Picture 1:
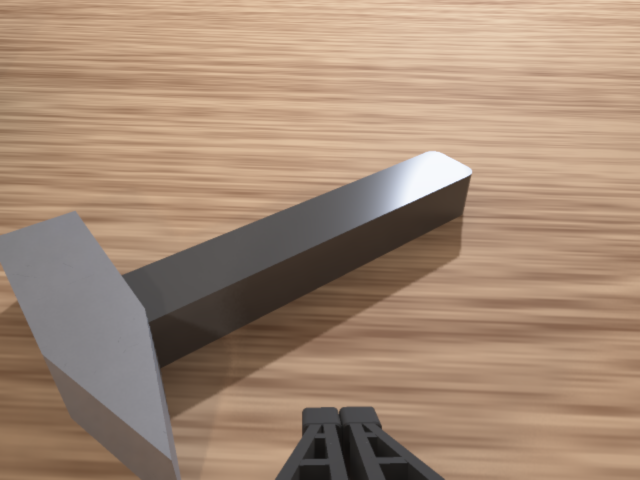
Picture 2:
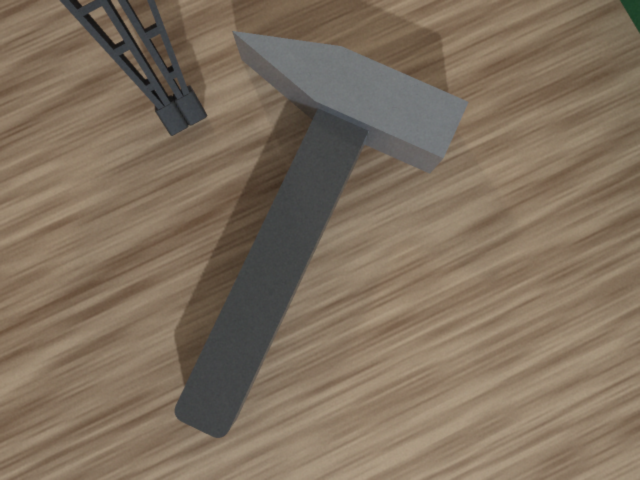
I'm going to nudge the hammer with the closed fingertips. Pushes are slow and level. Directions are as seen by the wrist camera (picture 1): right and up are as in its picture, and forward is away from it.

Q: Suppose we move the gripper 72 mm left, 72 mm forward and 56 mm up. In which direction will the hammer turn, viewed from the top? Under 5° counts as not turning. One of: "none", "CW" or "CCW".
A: CCW

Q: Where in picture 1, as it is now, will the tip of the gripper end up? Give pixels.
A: [162, 242]
